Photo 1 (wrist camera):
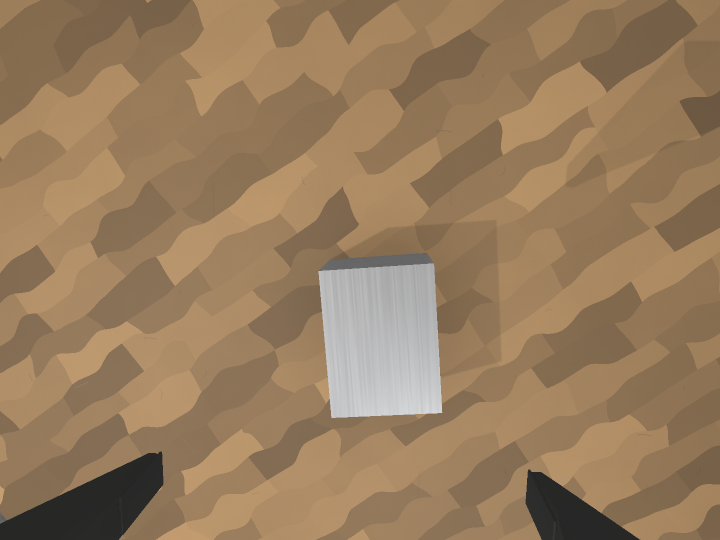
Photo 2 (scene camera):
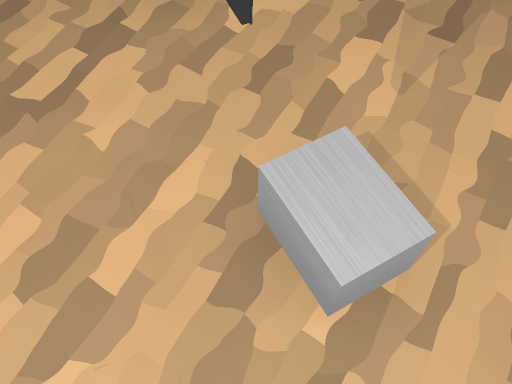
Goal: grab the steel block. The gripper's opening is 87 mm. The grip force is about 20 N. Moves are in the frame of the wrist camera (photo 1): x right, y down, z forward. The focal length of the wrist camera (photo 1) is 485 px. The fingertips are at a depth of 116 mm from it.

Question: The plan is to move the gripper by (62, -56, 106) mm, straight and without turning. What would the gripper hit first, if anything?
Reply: Nothing
